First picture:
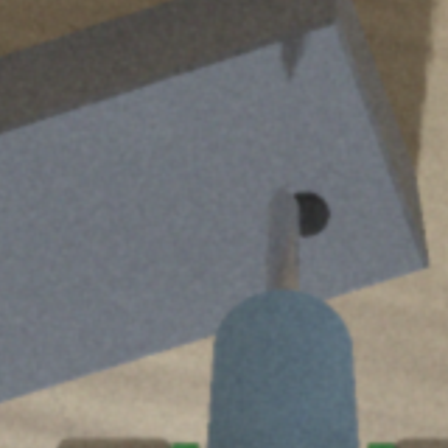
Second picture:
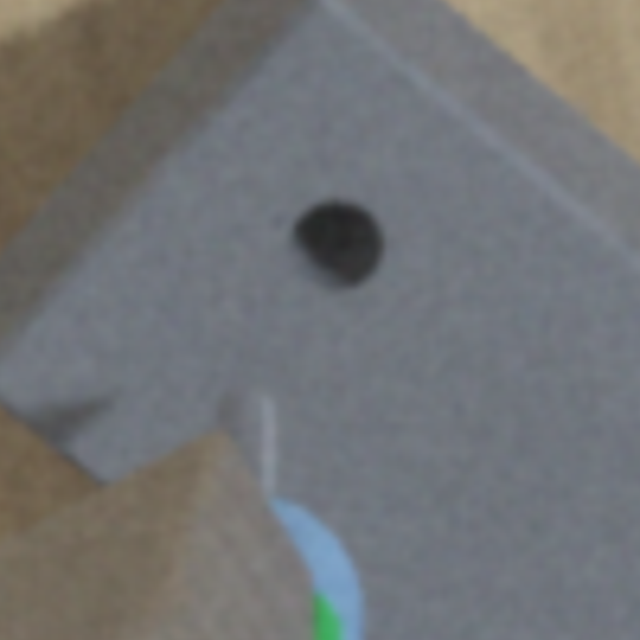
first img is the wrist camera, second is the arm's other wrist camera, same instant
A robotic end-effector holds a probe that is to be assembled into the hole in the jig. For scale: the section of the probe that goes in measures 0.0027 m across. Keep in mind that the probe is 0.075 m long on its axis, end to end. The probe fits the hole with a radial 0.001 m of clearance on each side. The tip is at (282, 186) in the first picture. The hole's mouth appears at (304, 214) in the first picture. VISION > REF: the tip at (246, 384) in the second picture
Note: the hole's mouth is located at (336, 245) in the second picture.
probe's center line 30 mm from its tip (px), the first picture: (282, 373)
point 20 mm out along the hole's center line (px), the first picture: (307, 328)
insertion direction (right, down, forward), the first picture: [0.00, -0.26, 0.97]
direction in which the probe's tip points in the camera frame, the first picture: [0.00, -0.26, 0.97]
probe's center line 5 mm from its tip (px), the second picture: (244, 421)
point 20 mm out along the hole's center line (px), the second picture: (338, 386)
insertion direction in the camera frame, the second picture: [0.01, -0.27, 0.96]
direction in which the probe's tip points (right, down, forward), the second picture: [0.01, -0.27, 0.96]
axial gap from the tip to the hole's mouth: 7 mm
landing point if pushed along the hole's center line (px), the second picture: (248, 338)
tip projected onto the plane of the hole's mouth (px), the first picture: (282, 153)

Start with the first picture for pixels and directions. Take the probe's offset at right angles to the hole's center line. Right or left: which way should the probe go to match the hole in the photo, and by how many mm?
Right, 2 mm

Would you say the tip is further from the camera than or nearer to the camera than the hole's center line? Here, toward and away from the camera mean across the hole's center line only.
nearer

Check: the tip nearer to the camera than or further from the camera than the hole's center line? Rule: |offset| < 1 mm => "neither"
nearer
